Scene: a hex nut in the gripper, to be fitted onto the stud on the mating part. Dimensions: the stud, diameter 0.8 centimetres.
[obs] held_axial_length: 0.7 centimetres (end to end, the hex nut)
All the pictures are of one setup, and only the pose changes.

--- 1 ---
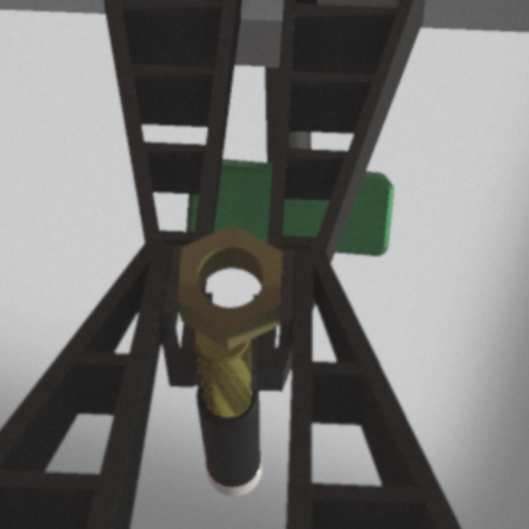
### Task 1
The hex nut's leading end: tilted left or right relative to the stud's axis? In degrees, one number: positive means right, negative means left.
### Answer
0.0
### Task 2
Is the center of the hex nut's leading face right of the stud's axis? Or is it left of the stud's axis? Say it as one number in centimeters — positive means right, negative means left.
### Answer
0.16
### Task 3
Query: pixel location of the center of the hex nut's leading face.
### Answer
(231, 297)
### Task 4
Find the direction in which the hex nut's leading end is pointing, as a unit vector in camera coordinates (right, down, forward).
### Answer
[-0.01, 0.40, 0.92]

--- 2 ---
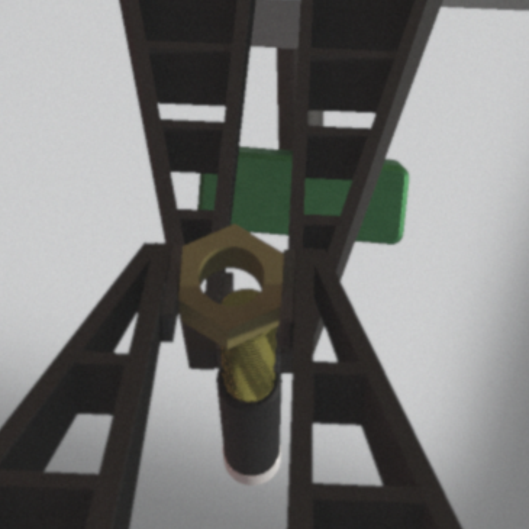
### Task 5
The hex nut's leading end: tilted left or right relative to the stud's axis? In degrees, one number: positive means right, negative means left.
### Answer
-2.7
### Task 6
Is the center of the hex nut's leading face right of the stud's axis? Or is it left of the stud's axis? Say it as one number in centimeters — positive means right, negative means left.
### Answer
-0.20
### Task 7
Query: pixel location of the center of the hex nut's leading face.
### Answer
(230, 297)
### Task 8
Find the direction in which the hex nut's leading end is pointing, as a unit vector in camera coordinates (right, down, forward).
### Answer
[-0.06, 0.41, 0.91]

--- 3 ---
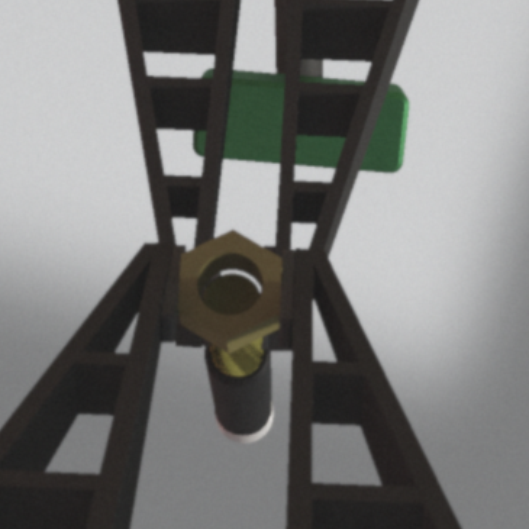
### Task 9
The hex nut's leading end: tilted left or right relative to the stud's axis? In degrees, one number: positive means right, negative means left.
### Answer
0.1
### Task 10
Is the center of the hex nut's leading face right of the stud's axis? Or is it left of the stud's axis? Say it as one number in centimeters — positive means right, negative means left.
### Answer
0.00
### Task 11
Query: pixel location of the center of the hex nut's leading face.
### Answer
(231, 300)
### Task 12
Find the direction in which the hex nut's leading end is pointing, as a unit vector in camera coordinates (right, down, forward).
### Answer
[0.00, 0.31, 0.95]

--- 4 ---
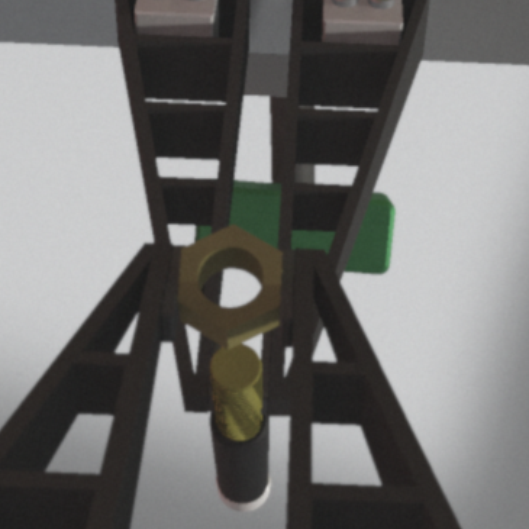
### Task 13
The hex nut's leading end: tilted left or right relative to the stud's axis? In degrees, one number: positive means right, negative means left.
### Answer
0.0
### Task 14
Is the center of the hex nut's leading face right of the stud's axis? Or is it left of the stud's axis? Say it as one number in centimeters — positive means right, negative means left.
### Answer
0.00
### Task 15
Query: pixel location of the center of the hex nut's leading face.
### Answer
(231, 297)
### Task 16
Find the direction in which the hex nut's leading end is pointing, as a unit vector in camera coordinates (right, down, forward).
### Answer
[-0.01, 0.40, 0.92]

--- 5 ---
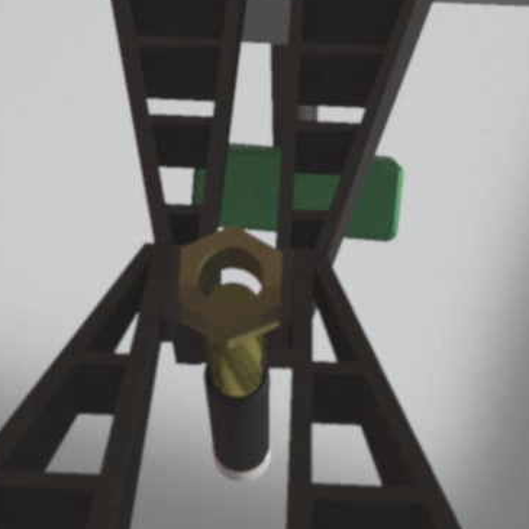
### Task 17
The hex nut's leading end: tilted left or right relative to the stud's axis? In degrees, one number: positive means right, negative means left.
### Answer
-0.1
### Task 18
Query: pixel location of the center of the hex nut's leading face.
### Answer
(231, 297)
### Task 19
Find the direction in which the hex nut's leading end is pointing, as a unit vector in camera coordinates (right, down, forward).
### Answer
[-0.01, 0.40, 0.92]

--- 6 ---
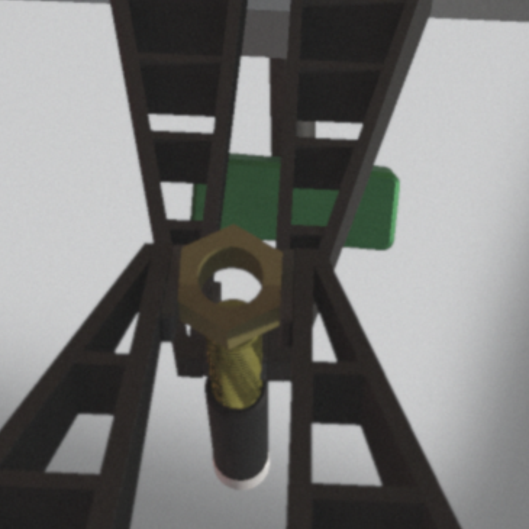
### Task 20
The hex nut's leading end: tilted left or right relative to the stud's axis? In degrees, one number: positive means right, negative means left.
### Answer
-0.2
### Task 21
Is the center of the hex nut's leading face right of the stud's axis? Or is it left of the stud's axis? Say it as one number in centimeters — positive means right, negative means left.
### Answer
0.00
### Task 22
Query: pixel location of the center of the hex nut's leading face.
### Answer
(231, 297)
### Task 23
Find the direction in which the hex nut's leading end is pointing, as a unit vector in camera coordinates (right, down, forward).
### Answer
[-0.02, 0.40, 0.91]

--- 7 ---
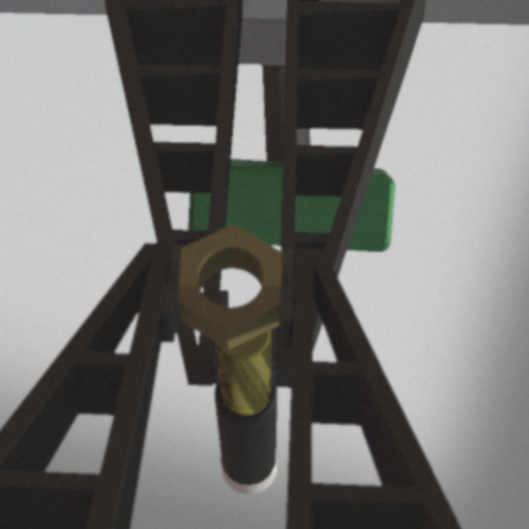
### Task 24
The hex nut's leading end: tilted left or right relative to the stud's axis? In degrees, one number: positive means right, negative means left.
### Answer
0.0
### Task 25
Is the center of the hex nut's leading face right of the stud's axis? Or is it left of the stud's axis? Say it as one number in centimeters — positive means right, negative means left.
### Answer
-0.13
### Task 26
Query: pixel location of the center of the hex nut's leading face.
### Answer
(231, 297)
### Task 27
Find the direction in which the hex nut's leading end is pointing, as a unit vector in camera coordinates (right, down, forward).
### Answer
[-0.01, 0.40, 0.92]

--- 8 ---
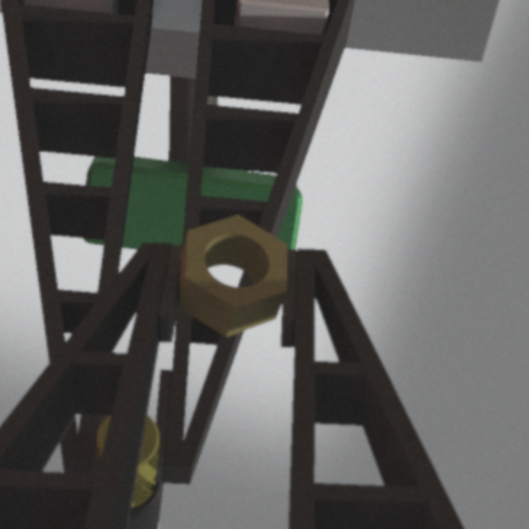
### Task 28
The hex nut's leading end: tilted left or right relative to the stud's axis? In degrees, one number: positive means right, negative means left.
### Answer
-5.0
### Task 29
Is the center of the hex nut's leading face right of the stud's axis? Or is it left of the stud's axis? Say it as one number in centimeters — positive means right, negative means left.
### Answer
1.03
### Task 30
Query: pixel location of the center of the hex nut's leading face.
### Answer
(227, 291)
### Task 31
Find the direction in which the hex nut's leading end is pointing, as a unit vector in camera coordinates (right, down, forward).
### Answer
[-0.22, 0.57, 0.79]
